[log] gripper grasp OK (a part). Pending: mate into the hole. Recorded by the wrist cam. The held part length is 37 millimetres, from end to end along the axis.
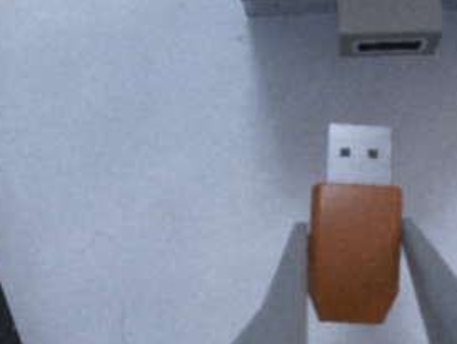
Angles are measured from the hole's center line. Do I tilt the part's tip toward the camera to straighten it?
Yes.

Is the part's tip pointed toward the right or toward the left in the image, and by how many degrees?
Toward the right, 5°

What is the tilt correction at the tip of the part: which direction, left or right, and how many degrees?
Left, 5°

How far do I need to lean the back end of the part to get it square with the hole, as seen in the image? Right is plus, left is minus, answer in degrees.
5°

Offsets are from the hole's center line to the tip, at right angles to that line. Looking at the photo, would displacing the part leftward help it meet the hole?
No
